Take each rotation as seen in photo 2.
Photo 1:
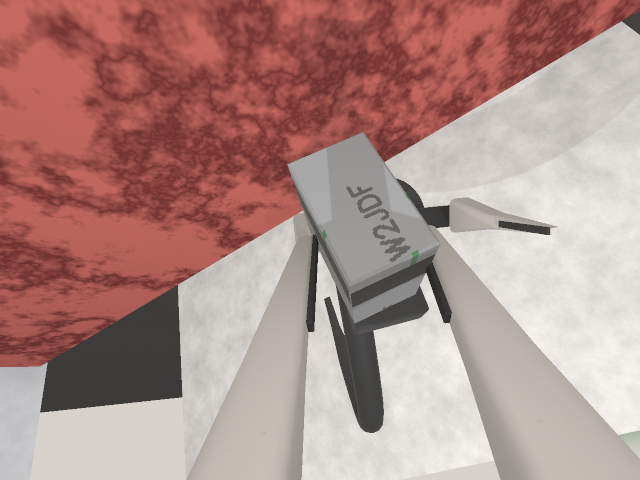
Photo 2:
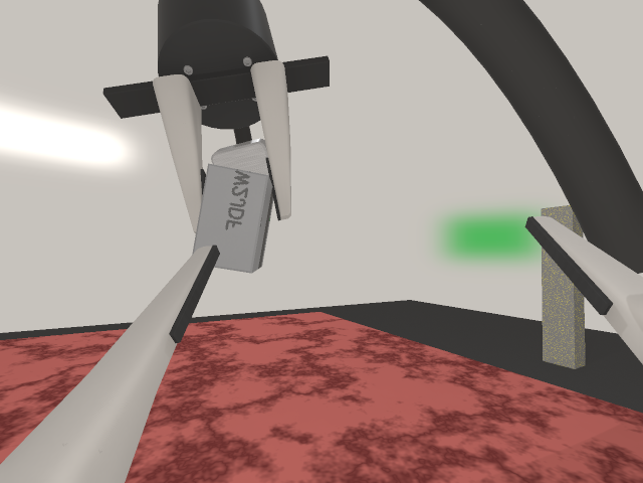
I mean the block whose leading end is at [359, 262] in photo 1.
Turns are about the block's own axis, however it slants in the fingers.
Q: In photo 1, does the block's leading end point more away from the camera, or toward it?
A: away
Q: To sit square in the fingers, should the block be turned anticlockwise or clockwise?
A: anticlockwise
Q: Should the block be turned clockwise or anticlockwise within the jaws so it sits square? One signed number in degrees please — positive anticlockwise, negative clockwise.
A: 22
